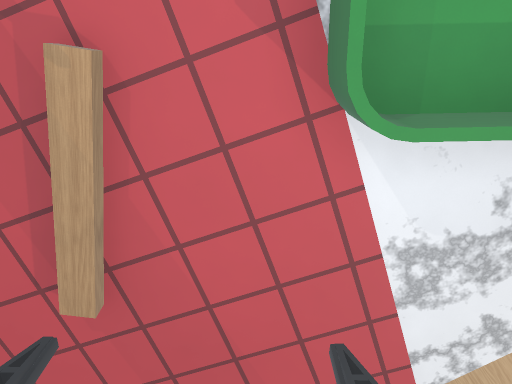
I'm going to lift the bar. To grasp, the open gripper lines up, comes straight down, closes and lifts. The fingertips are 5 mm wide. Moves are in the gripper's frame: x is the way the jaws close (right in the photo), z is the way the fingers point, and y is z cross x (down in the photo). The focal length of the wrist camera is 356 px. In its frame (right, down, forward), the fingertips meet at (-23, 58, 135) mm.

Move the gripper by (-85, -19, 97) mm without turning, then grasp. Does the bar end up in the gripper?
Yes.
